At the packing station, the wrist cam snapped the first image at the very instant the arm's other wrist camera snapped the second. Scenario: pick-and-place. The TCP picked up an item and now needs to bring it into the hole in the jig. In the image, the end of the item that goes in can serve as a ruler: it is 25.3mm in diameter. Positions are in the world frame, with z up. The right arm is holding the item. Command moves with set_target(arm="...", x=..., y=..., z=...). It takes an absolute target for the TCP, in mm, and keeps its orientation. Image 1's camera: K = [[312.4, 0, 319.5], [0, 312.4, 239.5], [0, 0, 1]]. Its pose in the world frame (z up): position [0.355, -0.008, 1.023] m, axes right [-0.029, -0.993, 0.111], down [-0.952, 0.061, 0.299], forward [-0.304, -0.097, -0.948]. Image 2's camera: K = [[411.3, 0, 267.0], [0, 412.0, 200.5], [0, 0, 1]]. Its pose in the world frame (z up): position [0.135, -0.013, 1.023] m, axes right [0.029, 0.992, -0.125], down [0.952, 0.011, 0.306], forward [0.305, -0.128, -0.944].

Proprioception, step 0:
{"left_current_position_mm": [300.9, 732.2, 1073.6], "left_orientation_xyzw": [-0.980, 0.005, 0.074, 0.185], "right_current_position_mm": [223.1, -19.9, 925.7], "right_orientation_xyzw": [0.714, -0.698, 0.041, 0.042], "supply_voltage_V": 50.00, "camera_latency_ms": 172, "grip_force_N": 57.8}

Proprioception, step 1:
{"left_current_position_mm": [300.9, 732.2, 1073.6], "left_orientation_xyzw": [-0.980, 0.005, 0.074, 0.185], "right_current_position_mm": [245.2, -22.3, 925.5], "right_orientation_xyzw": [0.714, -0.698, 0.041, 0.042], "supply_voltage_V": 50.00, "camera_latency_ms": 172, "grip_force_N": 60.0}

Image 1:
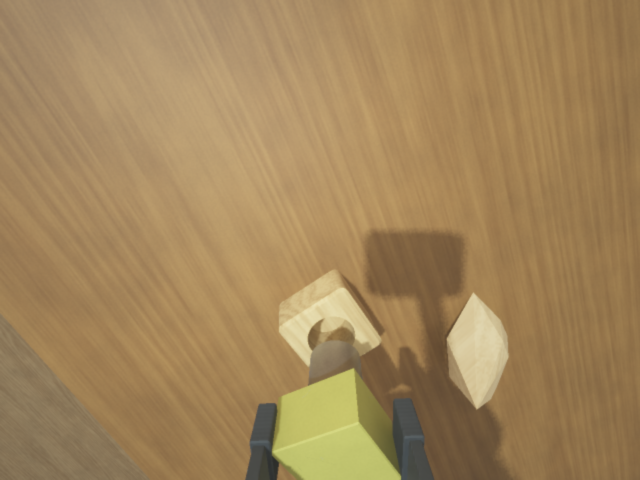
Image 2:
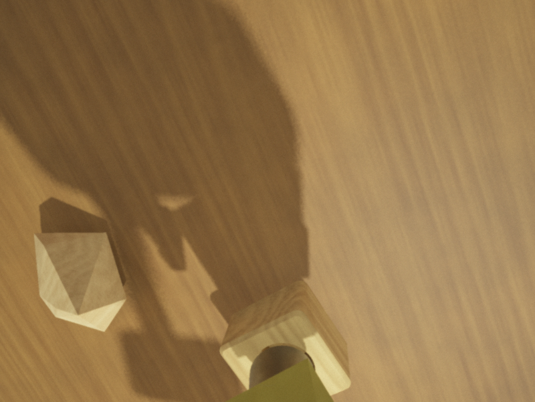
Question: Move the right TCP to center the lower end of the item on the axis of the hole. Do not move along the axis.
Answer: set_target(arm="right", x=250.7, y=-21.9, z=925.5)
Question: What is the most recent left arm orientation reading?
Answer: [-0.980, 0.005, 0.074, 0.185]
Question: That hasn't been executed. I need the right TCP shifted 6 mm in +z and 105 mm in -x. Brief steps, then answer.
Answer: Now at [245.2, -22.3, 925.5]
Move by [-105.0, 0.0, 6.0]
x: 245.2 - 105.0 = 140.2
y: -22.3 + 0.0 = -22.3
z: 925.5 + 6.0 = 931.5
Answer: set_target(arm="right", x=140.2, y=-22.3, z=931.5)
